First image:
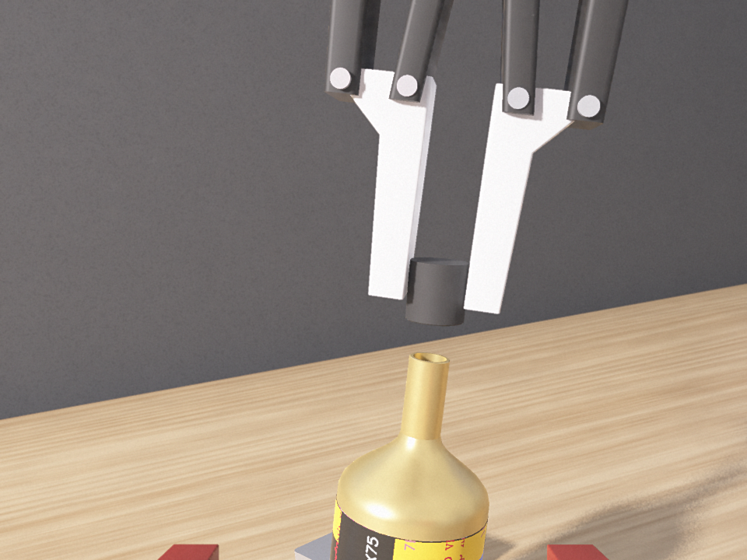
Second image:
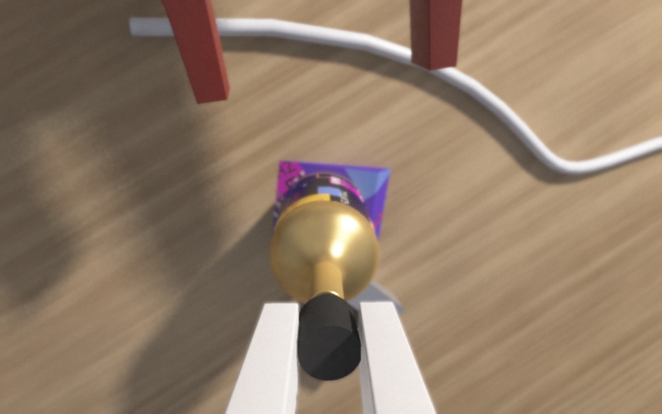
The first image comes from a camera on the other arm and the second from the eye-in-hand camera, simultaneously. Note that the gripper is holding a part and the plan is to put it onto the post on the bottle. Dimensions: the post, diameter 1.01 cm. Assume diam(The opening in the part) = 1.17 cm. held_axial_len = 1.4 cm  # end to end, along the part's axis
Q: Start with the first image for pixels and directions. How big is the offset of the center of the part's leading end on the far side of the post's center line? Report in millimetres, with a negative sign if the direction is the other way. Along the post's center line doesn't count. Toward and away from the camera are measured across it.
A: -2.4

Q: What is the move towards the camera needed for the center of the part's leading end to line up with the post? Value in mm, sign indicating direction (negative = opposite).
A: -2.4

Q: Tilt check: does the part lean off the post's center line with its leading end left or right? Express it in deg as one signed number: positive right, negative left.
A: +2.5
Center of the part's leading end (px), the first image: [434, 320]
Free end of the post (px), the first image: [429, 357]
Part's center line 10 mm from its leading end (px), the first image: [437, 279]
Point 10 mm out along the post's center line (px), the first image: [434, 317]
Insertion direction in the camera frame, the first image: [-0.11, 0.98, 0.14]
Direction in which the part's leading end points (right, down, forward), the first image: [-0.06, 0.99, 0.14]
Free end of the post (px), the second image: [326, 307]
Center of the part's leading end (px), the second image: [326, 319]
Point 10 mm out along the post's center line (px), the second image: [327, 327]
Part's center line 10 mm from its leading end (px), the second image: [328, 342]
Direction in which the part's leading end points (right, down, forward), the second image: [-0.08, -0.30, 0.95]
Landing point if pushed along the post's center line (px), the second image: [325, 300]
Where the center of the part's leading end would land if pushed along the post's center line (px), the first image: [429, 359]
